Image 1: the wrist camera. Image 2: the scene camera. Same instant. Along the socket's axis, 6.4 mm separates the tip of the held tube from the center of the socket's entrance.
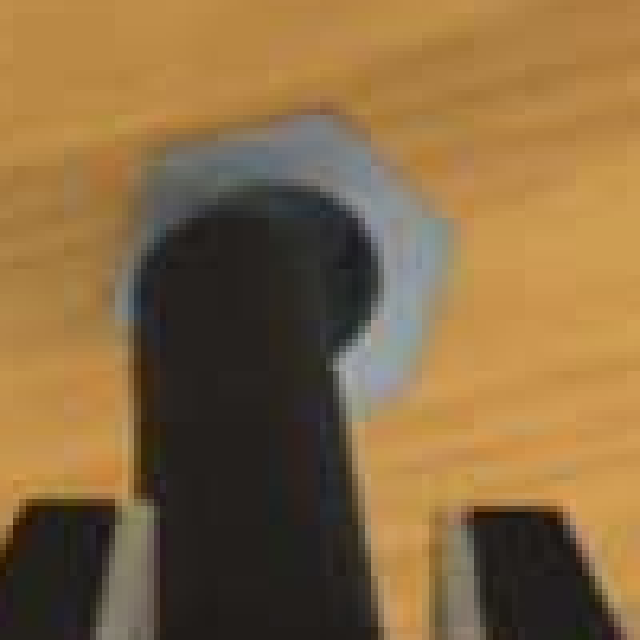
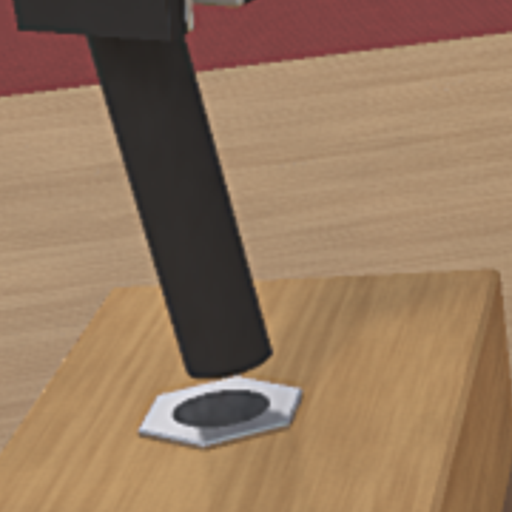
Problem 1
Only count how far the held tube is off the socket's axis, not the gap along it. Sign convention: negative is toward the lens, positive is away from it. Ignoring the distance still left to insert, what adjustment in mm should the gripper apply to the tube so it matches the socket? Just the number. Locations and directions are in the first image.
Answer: 0.8
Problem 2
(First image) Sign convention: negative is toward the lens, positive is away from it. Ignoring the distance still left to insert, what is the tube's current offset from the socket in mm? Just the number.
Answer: -0.8
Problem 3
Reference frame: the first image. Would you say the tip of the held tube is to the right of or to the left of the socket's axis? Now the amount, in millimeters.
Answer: 3.6 mm left
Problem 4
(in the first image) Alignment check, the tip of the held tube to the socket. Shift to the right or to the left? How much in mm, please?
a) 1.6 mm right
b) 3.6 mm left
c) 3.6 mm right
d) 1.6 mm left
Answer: c
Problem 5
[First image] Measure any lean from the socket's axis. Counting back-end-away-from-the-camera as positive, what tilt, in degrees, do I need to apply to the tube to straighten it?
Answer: -6 degrees
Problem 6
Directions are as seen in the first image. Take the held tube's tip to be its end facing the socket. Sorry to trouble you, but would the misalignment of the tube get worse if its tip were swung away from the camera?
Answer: No
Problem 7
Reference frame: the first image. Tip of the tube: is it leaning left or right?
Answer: Left.
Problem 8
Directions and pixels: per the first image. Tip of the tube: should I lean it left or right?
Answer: Right.
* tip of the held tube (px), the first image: (226,299)
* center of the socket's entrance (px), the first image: (276,279)
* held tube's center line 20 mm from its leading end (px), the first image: (240,435)
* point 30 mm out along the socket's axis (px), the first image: (282,441)
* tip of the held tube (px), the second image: (229,361)
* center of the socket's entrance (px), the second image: (221,408)
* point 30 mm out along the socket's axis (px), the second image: (190,222)
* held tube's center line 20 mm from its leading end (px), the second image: (194,240)
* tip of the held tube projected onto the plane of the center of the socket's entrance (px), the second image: (235,399)
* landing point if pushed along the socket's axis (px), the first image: (227,269)
